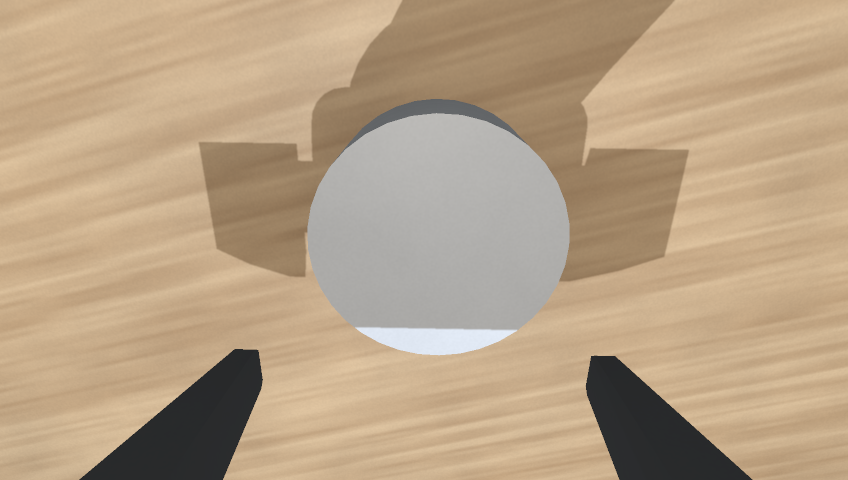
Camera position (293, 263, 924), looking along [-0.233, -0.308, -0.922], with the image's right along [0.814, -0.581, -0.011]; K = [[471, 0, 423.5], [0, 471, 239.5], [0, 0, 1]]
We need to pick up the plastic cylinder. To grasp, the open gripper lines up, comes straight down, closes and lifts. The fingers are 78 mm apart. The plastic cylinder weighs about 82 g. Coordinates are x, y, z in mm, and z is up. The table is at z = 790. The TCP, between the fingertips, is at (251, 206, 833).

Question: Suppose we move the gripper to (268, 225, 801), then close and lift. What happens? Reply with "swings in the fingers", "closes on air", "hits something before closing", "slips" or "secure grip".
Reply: secure grip

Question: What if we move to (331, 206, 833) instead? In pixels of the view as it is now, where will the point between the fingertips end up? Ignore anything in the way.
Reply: (753, 178)

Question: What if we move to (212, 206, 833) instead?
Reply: (301, 438)
